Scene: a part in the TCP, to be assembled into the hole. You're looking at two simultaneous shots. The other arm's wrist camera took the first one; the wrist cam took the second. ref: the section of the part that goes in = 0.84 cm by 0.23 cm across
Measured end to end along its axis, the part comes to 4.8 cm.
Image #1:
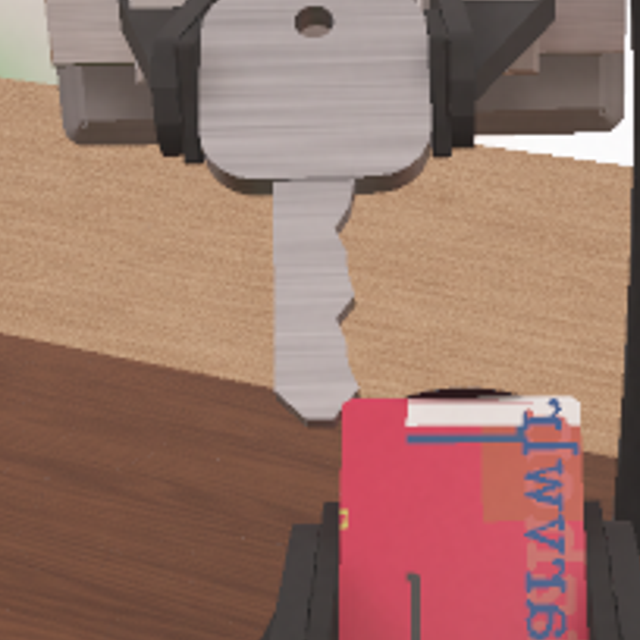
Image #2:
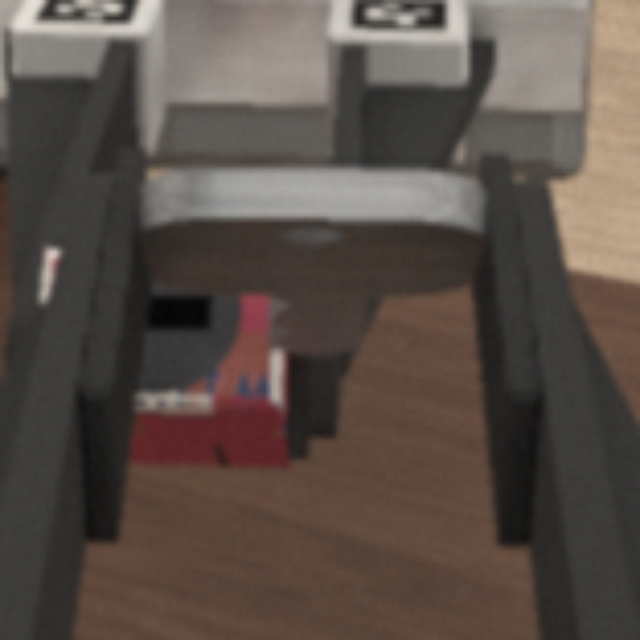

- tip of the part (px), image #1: (320, 423)
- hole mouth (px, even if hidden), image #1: (463, 416)
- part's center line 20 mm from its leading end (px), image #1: (318, 234)
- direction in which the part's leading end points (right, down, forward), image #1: [0.05, 0.93, -0.37]
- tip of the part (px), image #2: (311, 341)
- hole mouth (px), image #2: (158, 312)
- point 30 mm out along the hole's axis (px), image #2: (116, 203)
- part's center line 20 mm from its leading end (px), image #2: (312, 290)
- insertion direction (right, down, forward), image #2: [0.01, 0.36, 0.93]
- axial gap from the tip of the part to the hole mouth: 0.3 mm
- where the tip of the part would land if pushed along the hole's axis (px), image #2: (311, 342)
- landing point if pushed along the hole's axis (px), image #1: (320, 426)
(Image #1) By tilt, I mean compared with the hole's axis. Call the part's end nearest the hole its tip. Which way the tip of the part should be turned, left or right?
It should be turned to the left.
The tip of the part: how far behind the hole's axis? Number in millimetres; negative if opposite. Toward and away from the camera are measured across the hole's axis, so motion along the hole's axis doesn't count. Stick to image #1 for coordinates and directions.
2.9
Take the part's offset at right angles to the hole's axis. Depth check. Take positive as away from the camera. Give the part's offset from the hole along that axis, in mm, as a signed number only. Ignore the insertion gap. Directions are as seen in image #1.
+2.9
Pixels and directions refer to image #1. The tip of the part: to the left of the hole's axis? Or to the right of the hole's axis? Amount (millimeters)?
13.1 mm left
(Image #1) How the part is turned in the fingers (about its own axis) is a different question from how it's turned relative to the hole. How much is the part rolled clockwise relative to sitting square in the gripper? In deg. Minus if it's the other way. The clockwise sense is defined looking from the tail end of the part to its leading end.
0
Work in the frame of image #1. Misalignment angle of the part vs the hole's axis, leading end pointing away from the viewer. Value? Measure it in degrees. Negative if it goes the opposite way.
-3
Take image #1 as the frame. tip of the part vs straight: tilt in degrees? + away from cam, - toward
-3°
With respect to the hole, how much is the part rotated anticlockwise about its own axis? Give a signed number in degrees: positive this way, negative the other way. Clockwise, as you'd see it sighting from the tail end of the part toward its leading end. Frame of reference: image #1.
1
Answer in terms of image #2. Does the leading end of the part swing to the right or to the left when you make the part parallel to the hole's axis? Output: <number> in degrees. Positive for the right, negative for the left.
1
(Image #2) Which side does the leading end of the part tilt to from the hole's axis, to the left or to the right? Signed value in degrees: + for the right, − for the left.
-1
